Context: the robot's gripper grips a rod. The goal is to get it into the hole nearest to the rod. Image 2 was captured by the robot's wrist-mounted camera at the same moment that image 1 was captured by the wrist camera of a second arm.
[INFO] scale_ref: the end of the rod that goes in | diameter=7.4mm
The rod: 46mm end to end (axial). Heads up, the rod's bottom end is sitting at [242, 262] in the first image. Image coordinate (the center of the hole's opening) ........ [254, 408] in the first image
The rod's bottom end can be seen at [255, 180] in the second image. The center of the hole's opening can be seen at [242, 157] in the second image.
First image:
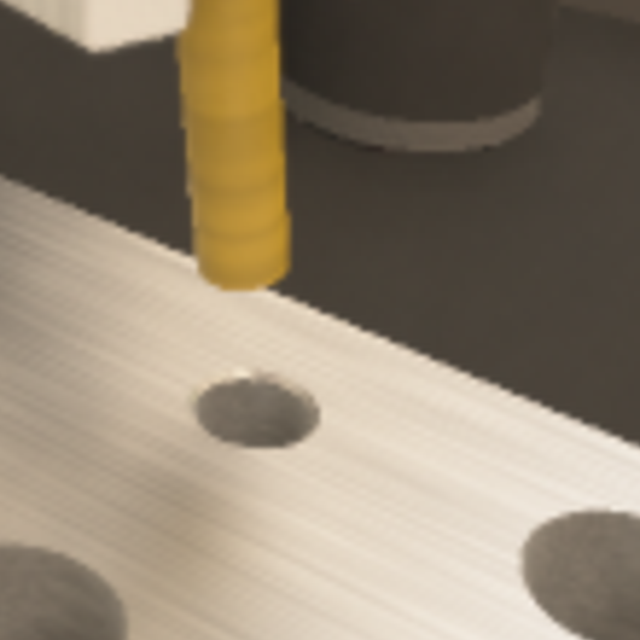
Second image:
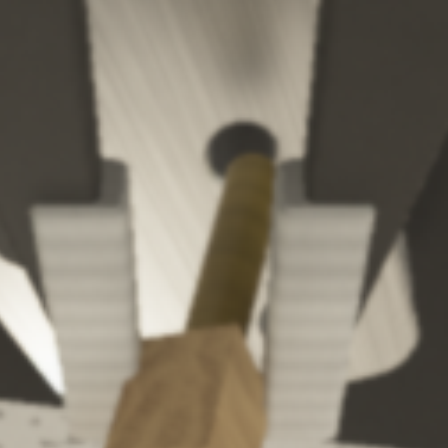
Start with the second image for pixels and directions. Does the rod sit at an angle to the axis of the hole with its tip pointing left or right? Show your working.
Tip at [255, 180]
30 mm back along its center line: [207, 367]
If it were straight, that would be at [262, 369]
The difference has a component of 54.9 px left
At about 9.1 px/mm, that's 54.9 / 9.1 = 6.0 mm
Its rear end leans asin(6.0 / 30) = 12° that way, so its tip points right
So: Right
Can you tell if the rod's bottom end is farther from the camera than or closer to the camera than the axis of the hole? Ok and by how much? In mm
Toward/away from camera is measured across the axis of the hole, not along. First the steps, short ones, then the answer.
The second image: tip at [255, 180], hole at [242, 157]
The first image: tip at [242, 262], hole at [254, 408]
Let g be the gap along the axis, d the offset away from the second image's camera, and s the offset to the right in the second image
s ≈ 1.5 mm
In the second image it looks 2.7 mm out along the axis: 0.6 g + 0.8 d - 0.01 s = 2.7
In the first image it looks 11.4 mm out along the axis: 0.81 g - 0.41 d + 0.42 s = 11.4
Solving: g = 10.9 mm, d = -4.8 mm
So: Closer, 4.8 mm
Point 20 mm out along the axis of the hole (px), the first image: [281, 194]
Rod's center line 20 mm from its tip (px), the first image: [228, 53]
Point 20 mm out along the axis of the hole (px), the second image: [245, 266]
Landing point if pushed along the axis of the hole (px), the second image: [252, 123]
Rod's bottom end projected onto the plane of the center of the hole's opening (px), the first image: [229, 372]
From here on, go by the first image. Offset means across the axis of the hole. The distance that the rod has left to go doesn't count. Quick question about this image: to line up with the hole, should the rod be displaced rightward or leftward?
It should be displaced rightward.
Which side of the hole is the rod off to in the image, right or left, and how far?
Left, 2.4 mm
